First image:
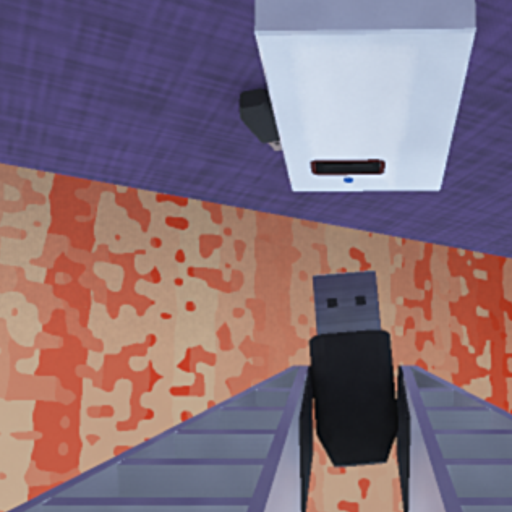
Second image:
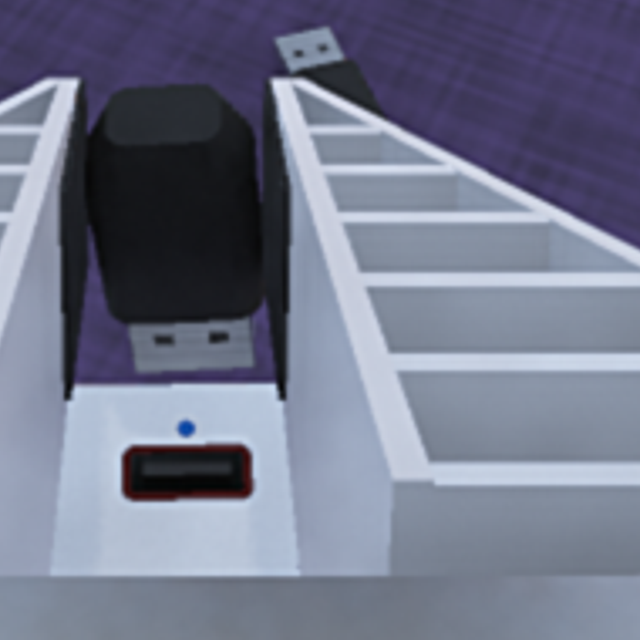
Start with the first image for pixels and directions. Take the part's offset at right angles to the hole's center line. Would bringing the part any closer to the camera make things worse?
No
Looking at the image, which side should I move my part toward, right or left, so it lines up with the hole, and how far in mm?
Right, 0.7 mm
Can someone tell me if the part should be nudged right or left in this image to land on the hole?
It should be nudged right.
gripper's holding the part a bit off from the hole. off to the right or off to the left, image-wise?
to the left
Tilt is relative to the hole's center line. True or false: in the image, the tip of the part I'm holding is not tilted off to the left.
False
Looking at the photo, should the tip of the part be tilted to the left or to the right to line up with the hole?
To the right.
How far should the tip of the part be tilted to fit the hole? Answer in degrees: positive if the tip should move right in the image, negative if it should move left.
+5°
